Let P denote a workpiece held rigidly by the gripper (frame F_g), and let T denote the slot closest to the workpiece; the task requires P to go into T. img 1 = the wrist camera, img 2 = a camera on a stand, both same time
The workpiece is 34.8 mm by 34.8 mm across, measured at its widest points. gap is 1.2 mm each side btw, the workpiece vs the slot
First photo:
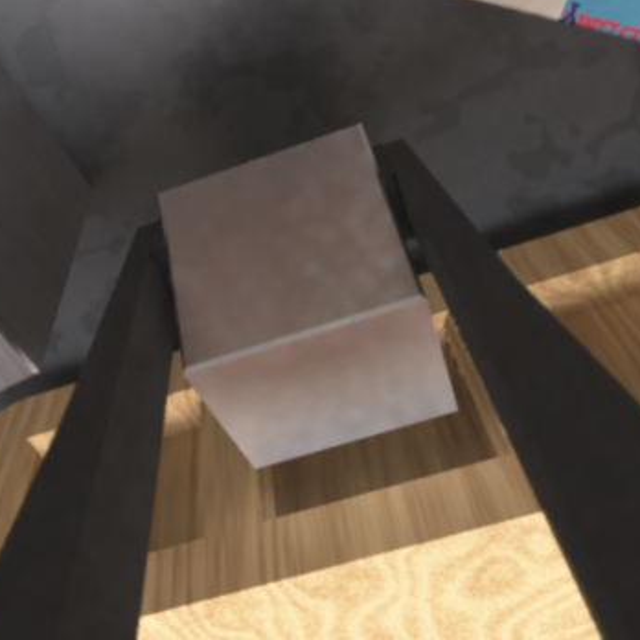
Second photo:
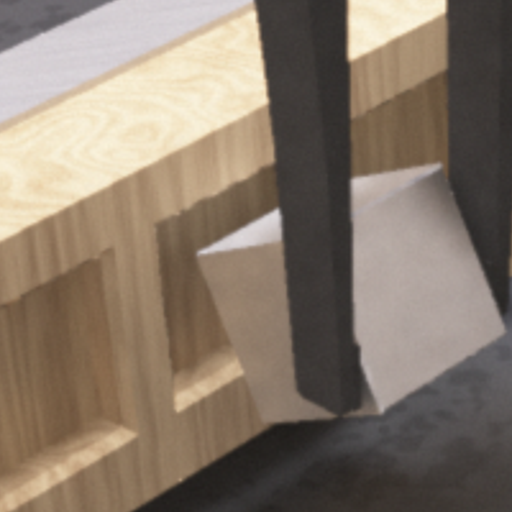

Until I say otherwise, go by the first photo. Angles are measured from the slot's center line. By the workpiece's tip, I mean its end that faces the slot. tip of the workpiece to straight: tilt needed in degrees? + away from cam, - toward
-24°
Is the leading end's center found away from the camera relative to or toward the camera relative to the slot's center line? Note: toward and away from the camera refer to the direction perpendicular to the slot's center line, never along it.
away
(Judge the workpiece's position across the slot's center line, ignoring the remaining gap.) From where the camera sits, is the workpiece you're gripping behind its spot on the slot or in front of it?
Behind
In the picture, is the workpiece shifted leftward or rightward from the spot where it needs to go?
It's shifted leftward.
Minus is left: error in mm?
-2.0 mm
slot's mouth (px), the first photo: [363, 406]
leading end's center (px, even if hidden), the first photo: [331, 352]
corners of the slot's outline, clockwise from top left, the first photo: [261, 373], [440, 319], [495, 448], [272, 510]
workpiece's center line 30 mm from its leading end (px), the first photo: [287, 259]
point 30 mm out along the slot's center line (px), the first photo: [312, 270]
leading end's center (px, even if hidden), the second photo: [291, 302]
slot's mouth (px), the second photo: [241, 277]
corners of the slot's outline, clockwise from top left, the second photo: [162, 229], [300, 155], [316, 321], [182, 399]
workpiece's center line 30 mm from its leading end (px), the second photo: [393, 288]
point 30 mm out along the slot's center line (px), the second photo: [354, 323]
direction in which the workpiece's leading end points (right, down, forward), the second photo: [-0.61, 0.12, 0.79]
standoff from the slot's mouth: 11.0 mm
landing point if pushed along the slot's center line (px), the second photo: [251, 285]
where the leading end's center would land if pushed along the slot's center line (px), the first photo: [349, 399]
